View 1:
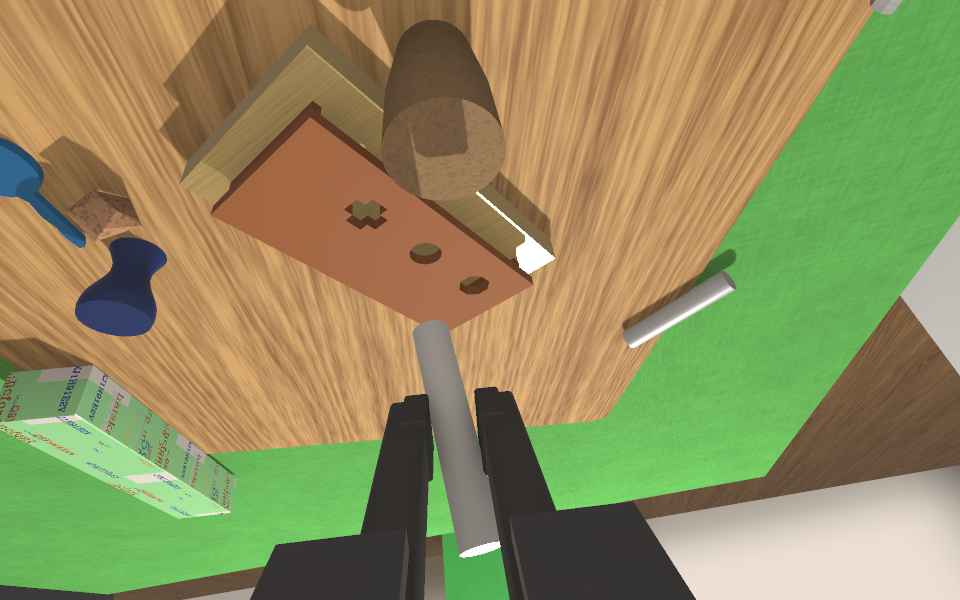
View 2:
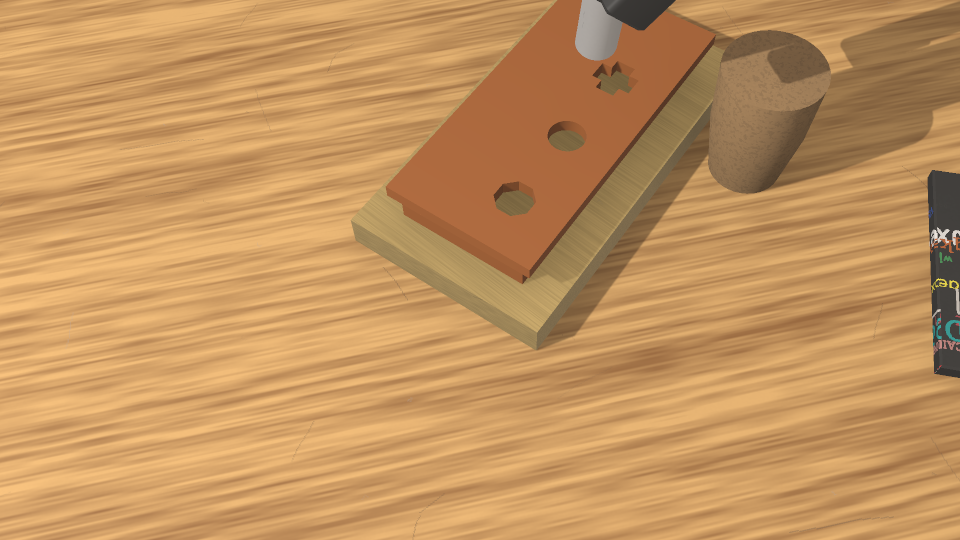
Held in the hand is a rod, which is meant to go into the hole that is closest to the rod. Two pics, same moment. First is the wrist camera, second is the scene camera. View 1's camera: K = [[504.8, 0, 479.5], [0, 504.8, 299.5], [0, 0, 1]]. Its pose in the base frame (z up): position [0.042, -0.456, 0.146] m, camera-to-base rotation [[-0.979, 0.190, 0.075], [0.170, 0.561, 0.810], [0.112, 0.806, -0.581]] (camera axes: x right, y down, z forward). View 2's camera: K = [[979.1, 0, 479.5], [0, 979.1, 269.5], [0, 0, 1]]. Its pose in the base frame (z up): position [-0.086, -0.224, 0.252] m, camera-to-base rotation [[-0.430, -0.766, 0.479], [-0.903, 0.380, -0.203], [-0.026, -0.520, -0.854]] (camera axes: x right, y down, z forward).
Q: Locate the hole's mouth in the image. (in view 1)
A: (425, 253)

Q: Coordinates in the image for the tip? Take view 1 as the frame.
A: (430, 330)

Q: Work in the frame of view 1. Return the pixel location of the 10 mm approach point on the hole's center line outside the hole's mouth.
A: (427, 275)

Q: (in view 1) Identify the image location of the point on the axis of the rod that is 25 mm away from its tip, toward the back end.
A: (448, 404)

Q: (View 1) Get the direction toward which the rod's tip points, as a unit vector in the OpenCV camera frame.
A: [-0.25, -0.78, 0.57]

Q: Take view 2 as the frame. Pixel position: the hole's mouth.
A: (567, 135)

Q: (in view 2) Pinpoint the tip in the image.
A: (596, 43)

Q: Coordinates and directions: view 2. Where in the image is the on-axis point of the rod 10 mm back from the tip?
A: (601, 18)

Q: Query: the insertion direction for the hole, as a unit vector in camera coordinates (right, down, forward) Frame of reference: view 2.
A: [0.03, 0.52, 0.85]

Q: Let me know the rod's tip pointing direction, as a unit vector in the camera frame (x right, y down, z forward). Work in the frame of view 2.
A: [-0.02, 0.40, 0.92]

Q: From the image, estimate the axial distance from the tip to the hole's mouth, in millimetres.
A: 36.7

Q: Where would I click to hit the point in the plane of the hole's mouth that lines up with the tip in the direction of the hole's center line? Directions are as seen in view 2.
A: (586, 131)

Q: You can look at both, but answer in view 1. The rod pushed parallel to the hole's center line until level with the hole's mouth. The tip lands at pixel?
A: (424, 242)

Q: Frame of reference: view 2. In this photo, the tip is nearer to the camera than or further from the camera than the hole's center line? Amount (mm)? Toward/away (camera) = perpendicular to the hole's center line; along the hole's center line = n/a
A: 2.1 mm further

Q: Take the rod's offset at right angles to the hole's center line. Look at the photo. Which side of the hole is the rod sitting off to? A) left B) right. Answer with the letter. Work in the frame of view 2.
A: B

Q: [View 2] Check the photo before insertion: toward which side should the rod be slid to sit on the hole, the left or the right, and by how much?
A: The left, 5.7 mm

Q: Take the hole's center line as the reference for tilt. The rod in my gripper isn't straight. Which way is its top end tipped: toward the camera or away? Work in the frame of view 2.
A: Toward the camera.

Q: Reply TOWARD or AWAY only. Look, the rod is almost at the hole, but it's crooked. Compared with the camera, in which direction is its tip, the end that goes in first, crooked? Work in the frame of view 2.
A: AWAY
